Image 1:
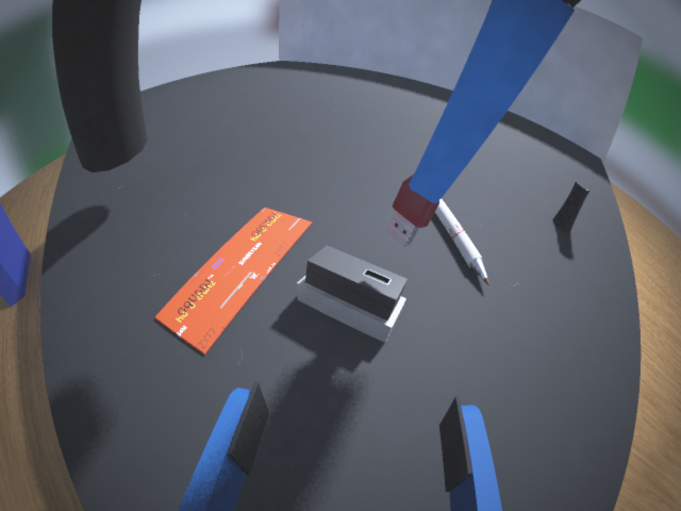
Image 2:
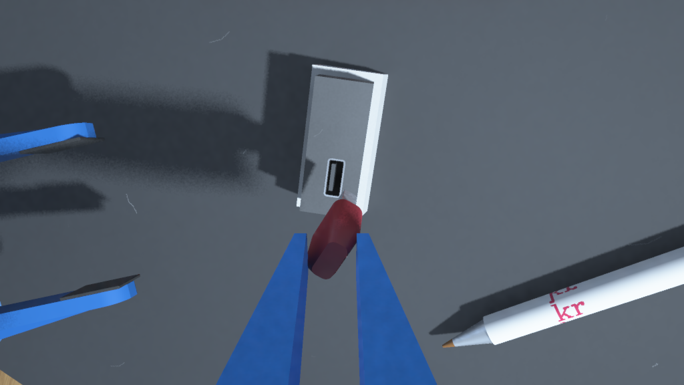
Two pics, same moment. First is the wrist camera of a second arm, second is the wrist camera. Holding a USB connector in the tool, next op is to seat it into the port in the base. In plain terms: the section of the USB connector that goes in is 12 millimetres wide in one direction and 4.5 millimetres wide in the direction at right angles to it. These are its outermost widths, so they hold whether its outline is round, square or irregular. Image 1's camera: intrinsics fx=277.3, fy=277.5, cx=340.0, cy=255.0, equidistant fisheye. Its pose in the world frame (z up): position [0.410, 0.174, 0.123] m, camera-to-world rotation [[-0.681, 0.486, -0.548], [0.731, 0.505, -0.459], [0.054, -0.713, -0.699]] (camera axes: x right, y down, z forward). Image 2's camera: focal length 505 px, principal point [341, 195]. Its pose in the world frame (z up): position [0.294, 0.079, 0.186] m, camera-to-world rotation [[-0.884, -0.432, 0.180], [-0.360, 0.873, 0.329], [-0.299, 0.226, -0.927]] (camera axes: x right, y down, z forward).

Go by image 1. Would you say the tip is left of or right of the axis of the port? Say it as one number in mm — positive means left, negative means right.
-4.1
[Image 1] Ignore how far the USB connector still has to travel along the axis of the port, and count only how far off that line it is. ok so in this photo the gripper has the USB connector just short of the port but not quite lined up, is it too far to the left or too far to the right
too far to the right
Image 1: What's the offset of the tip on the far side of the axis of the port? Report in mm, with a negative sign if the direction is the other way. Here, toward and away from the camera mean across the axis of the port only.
3.5
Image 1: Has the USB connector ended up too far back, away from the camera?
Yes
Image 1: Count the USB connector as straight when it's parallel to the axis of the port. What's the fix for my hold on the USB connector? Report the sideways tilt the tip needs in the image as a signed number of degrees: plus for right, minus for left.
9.2°
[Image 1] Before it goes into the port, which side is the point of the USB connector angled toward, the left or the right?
It's angled toward the left.
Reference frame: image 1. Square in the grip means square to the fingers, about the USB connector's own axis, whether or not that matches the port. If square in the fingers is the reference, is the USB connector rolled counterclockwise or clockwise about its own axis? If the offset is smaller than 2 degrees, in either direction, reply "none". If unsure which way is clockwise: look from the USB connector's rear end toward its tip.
Clockwise
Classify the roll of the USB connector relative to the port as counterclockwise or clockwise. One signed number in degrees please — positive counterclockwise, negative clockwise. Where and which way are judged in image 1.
-23.0
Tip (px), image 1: [398, 238]
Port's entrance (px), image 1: [377, 276]
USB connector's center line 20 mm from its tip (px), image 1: [416, 200]
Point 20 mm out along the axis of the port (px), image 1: [387, 241]
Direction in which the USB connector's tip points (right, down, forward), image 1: [-0.30, 0.76, 0.58]
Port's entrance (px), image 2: [334, 178]
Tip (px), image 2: [340, 207]
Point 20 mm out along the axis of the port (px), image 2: [329, 193]
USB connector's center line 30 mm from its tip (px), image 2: [329, 260]
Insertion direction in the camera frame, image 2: [0.07, -0.27, 0.96]
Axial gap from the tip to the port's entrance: 21.3 mm
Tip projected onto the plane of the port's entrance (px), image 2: [345, 189]
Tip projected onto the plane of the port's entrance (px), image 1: [386, 275]
